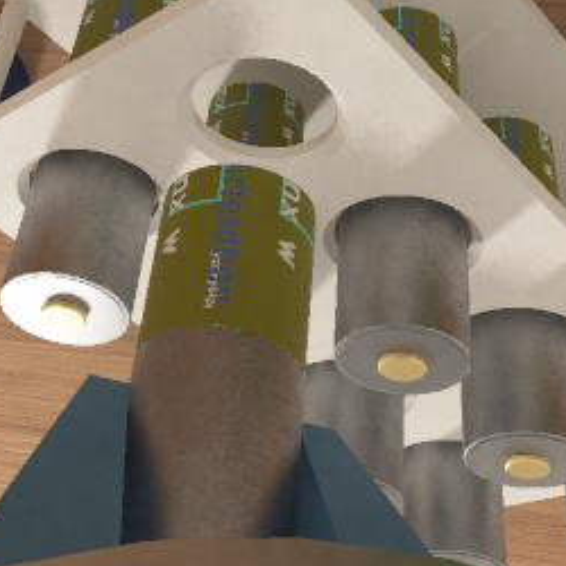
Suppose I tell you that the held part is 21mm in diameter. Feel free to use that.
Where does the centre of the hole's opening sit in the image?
(261, 119)
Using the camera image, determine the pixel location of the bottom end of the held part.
(239, 210)
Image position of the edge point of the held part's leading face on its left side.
(164, 200)
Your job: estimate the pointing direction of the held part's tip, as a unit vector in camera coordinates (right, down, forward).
[0.14, -0.71, 0.69]
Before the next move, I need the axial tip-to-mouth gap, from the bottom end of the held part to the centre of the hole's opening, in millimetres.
19 mm
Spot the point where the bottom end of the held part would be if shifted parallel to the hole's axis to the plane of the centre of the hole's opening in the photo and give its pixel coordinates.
(253, 108)
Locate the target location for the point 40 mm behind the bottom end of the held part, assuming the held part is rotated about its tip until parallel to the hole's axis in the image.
(202, 496)
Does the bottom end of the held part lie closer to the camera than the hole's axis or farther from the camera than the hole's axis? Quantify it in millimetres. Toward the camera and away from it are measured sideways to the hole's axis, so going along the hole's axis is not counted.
Closer, 2 mm
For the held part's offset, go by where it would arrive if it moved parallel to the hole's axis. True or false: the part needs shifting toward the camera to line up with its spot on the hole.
False
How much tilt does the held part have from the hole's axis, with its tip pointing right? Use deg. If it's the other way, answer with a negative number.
0
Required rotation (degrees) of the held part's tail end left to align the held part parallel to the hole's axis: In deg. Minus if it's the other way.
0
